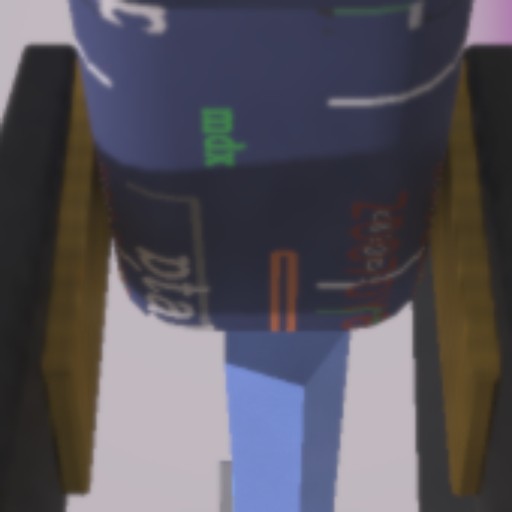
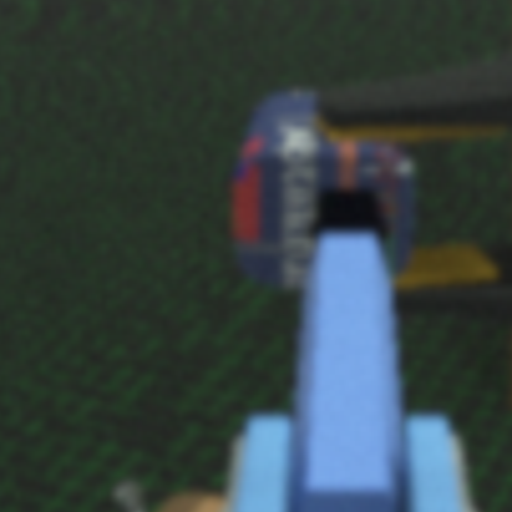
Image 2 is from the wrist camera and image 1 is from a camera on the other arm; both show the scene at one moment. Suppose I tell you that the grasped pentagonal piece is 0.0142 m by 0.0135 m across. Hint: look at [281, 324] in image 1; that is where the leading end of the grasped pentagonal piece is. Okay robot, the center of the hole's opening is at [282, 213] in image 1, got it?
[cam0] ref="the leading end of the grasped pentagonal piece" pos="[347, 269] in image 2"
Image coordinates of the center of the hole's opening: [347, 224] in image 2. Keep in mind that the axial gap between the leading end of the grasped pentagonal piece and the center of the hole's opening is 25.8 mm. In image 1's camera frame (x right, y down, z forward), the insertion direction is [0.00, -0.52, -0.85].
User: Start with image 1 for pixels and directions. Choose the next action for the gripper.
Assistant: It's lined up and straight, so slide it straight in.
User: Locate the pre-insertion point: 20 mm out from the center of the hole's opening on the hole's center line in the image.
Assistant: [281, 301]
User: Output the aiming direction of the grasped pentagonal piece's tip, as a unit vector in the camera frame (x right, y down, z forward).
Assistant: [0.00, -0.52, -0.86]
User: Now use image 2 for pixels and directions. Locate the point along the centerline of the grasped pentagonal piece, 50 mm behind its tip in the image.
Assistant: [347, 388]
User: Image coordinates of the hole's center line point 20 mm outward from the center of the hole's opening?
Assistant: [347, 257]
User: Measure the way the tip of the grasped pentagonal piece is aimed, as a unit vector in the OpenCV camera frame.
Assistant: [0.00, -0.37, 0.93]
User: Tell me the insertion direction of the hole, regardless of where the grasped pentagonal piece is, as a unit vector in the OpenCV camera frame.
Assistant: [0.00, -0.36, 0.93]
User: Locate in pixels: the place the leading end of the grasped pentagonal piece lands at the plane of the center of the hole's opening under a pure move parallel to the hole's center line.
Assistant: [347, 225]
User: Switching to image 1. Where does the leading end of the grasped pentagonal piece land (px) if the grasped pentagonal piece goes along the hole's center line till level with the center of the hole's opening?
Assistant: [283, 213]
